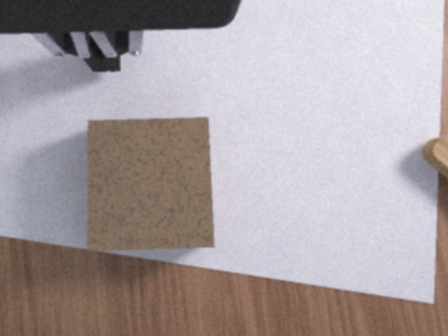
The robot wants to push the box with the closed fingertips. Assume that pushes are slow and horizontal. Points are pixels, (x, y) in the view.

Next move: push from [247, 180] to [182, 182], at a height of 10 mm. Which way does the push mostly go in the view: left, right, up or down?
left

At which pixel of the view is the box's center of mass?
[150, 182]

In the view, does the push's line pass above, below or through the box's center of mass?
Through it

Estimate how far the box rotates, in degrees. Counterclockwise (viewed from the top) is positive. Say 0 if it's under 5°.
0
